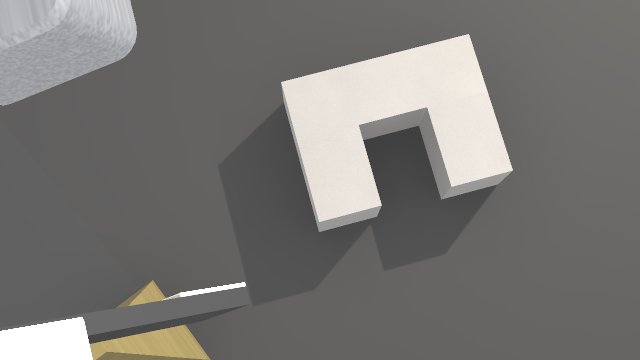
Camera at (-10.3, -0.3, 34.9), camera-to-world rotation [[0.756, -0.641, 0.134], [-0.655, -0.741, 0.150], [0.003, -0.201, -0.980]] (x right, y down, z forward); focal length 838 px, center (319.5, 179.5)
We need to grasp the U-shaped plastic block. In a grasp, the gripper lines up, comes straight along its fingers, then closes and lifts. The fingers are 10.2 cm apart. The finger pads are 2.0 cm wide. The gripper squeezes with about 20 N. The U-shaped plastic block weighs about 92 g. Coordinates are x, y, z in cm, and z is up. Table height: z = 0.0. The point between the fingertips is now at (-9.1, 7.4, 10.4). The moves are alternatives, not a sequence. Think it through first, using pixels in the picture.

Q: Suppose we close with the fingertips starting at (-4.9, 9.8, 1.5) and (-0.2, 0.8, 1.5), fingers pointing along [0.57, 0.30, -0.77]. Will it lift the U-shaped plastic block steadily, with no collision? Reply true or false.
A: Open fingertips: (256, 77) and (487, 164)
Their height above the table: 1.5 cm
Way in: a finger hits the U-shaped plastic block at (488, 176).
Answer: false

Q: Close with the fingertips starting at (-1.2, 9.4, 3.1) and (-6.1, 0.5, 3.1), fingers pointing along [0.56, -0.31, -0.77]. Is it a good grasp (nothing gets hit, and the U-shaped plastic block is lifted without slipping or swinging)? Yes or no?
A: Open fingertips: (331, 14) and (387, 261)
Their height above the table: 3.1 cm
Way in: clear.
The fingers overlap it by 0.4 cm from their tips.
Width at the pads: 5.8 cm
Once gripped, the pads press on it about 5° from head-on.
Weight: about 92 g
Center of mass: (390, 127)
The pads can hold that.
Answer: Yes

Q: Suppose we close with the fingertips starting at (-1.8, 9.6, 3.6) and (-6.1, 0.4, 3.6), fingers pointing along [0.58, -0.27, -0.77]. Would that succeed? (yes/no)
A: Open fingertips: (316, 15) and (390, 262)
Their height above the table: 3.6 cm
Way in: clear.
Between the pads: nothing. They close 0.2 cm short of it.
Answer: no

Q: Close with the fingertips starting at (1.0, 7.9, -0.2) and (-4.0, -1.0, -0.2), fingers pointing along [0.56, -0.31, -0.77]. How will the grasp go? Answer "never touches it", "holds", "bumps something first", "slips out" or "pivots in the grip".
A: Open fingertips: (388, 37) and (442, 263)
Their height above the table: -0.2 cm
Way in: a finger hits the table at (356, 40).
Answer: bumps something first
